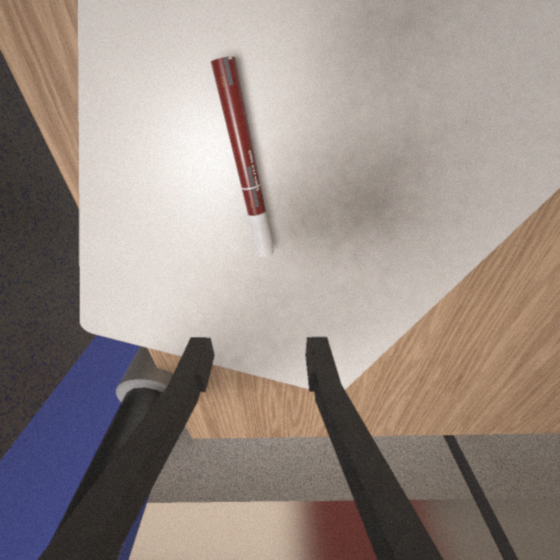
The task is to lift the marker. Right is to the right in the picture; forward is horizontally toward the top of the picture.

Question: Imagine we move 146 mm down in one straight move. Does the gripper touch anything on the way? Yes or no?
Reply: Yes
